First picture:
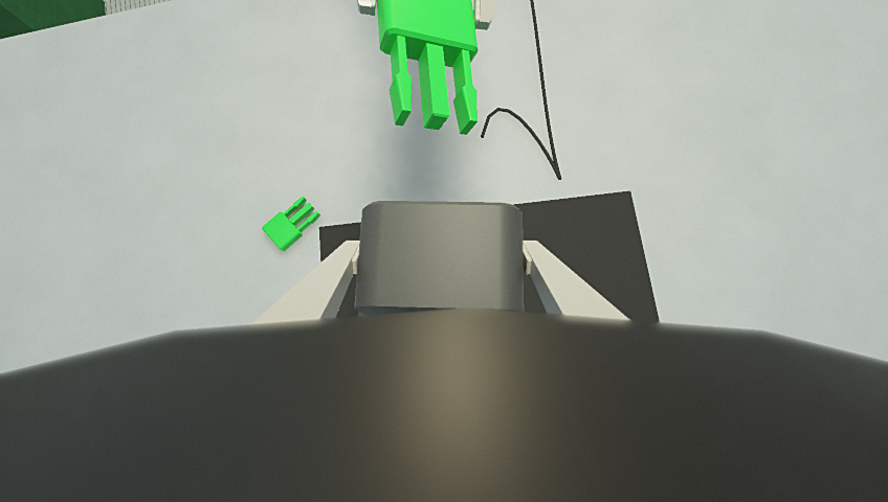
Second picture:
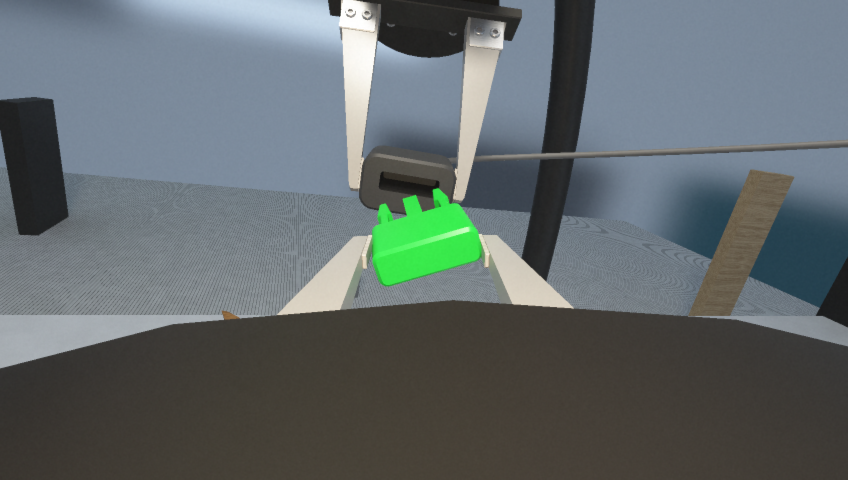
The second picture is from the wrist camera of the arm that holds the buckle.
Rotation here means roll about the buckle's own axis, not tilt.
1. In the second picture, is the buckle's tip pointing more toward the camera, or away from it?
Away

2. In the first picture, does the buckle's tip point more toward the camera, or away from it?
Toward

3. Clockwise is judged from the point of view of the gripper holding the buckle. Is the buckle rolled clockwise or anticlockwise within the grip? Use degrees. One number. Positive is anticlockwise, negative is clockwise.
14
